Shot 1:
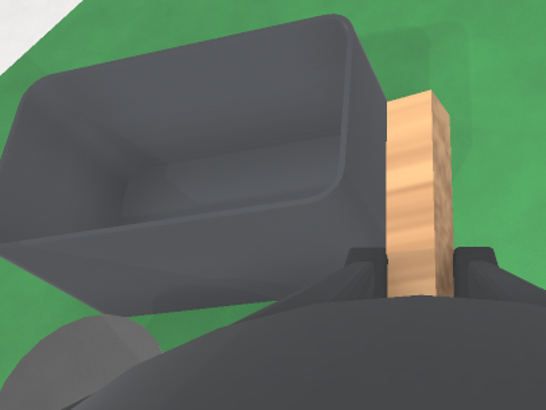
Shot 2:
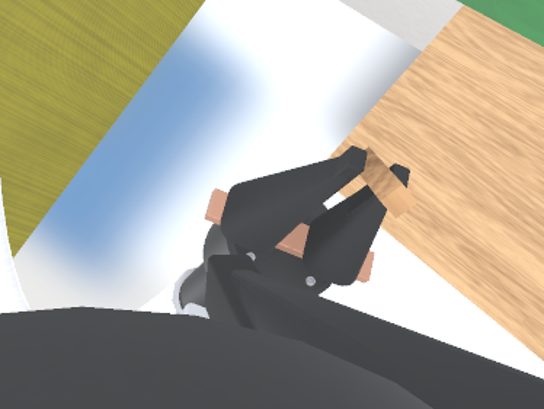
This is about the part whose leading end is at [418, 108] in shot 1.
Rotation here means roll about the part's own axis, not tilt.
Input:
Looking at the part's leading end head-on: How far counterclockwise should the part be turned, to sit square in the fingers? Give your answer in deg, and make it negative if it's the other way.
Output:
24

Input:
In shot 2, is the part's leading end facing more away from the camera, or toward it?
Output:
Toward

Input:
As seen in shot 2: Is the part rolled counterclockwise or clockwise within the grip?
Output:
Clockwise

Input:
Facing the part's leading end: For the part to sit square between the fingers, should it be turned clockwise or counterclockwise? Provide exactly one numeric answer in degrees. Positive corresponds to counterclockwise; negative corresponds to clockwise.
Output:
24
